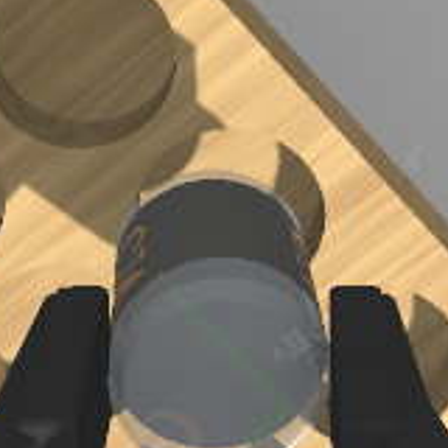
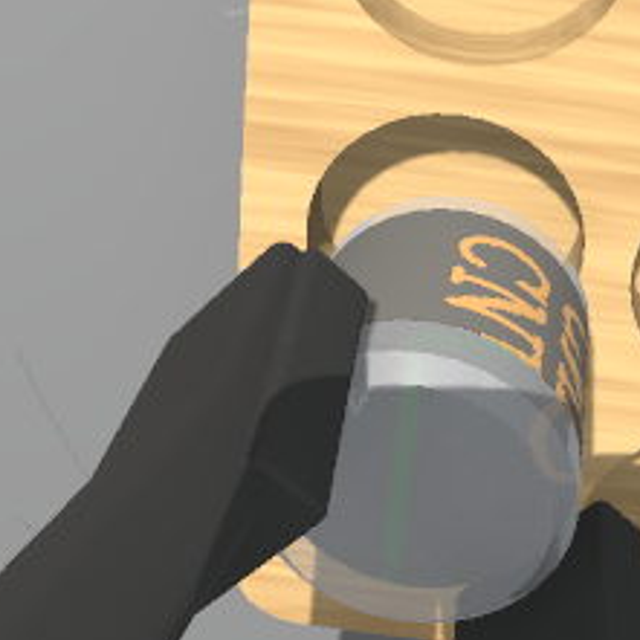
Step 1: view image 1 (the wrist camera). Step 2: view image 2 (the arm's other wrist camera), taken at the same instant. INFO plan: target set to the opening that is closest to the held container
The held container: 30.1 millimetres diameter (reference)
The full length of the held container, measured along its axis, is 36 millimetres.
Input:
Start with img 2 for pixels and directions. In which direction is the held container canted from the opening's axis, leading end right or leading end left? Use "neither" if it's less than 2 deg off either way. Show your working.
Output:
Leading end at (454, 313)
30 mm back along its center line: (416, 468)
If it were straight, that would be at (432, 480)
The difference has a component of 17.1 px left
At about 10.85 px/mm, that's 17.1 / 10.85 = 1.6 mm
Its tail end leans asin(1.6 / 30) = 3° that way, so its leading end points right
Answer: right
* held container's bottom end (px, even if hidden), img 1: (209, 249)
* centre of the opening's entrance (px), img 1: (230, 217)
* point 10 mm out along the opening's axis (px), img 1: (229, 247)
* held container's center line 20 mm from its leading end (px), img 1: (215, 318)
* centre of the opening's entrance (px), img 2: (444, 243)
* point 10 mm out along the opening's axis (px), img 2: (437, 285)
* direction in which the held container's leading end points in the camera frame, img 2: [0.09, -0.49, 0.87]
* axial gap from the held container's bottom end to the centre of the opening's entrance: 11.3 mm
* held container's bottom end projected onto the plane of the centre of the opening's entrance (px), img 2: (460, 263)
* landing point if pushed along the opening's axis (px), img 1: (210, 215)
